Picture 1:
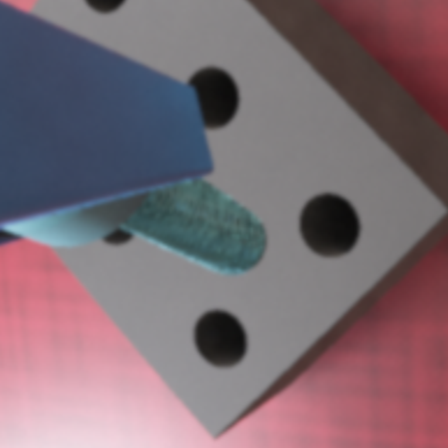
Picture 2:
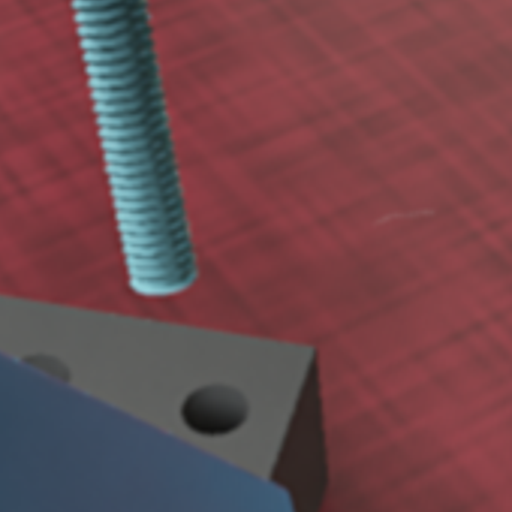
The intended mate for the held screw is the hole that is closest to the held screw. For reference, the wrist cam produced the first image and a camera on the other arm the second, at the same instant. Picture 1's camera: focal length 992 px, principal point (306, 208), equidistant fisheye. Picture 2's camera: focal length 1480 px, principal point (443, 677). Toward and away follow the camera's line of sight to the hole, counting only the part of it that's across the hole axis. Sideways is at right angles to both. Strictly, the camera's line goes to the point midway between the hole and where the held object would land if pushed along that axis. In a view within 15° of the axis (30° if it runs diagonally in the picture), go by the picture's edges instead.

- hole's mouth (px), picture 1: (329, 225)
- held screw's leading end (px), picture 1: (235, 242)
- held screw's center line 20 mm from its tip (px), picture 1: (193, 218)
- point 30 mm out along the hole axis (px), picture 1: (265, 252)
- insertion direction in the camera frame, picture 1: [0.39, -0.14, 0.91]
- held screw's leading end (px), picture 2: (165, 281)
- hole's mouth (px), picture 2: (215, 409)
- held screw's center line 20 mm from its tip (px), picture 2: (143, 167)
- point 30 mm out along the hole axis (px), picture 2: (194, 296)
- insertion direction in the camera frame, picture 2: [-0.01, 0.52, 0.85]
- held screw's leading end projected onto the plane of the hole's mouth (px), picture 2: (192, 410)
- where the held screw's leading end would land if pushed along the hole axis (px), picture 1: (311, 214)
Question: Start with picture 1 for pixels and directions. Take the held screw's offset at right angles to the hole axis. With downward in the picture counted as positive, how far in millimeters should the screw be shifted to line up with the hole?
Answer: +3.5 mm
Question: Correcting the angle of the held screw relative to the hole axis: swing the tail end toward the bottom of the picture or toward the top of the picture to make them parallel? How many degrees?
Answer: 15.9° down
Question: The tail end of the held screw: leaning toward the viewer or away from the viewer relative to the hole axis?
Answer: toward
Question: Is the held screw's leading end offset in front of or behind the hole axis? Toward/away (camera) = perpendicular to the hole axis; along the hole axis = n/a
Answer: behind
